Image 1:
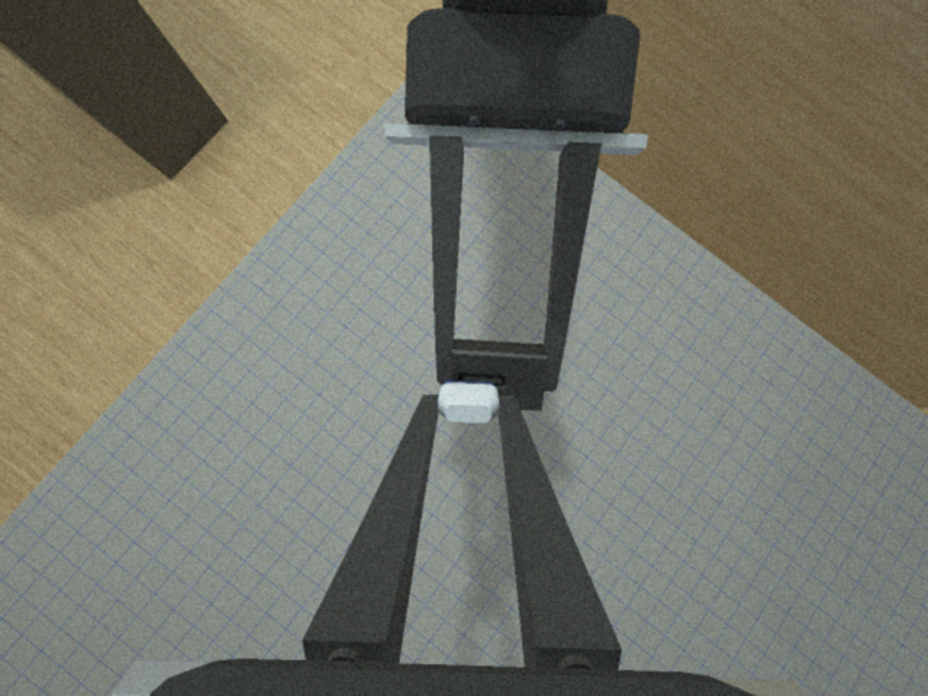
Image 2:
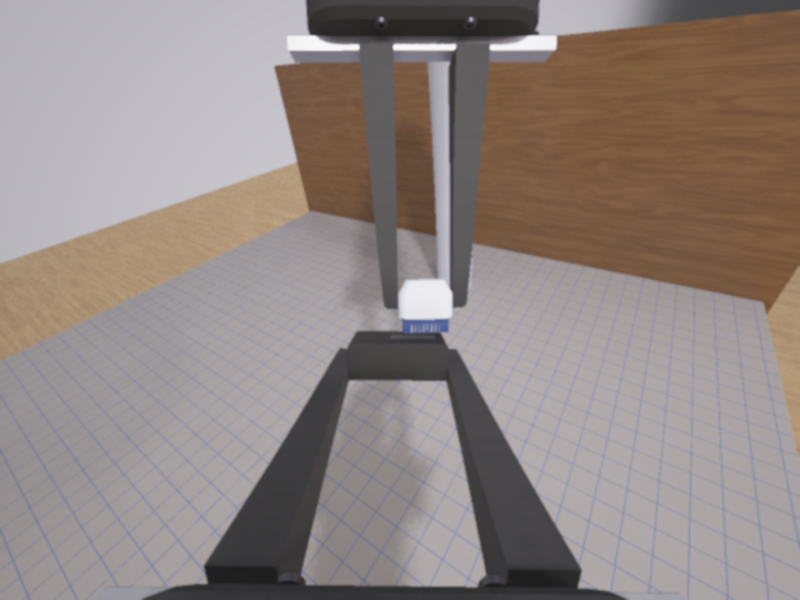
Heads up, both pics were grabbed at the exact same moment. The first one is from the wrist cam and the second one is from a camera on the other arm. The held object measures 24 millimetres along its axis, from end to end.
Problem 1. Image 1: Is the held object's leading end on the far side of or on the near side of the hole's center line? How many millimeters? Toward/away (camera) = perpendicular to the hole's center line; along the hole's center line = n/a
2.9 mm to the far side

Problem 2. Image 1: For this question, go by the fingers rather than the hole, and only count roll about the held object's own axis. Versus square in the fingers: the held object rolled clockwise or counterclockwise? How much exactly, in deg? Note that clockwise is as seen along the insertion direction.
1° clockwise

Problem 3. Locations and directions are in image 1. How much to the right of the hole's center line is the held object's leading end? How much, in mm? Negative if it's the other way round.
-5.6

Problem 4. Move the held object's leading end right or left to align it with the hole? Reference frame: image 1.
right
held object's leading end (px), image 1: (468, 388)
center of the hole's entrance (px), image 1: (481, 380)
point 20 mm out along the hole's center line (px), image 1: (481, 402)
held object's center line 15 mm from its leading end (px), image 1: (468, 403)
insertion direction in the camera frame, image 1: [0.05, -0.35, 0.93]
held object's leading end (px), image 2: (425, 331)
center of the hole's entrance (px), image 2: (413, 337)
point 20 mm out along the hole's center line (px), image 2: (413, 294)
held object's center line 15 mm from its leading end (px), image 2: (424, 299)
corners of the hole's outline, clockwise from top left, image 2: (390, 335), (436, 335), (437, 339), (389, 338)
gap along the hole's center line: 2.1 mm
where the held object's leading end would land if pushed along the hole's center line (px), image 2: (425, 335)
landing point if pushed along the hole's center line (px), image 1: (469, 385)
